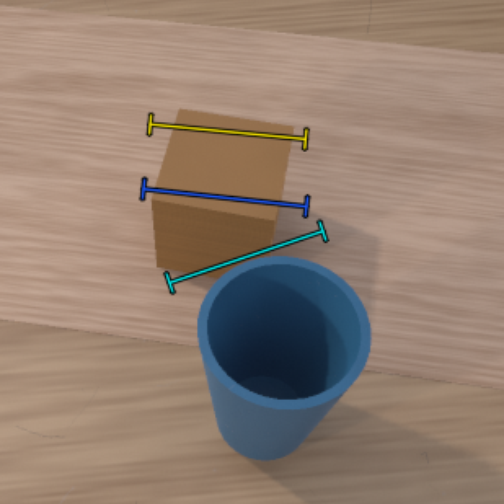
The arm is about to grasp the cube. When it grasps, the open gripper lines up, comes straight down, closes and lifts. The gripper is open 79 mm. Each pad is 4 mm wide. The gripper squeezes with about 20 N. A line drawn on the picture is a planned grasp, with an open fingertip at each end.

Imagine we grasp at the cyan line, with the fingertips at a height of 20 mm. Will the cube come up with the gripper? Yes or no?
No
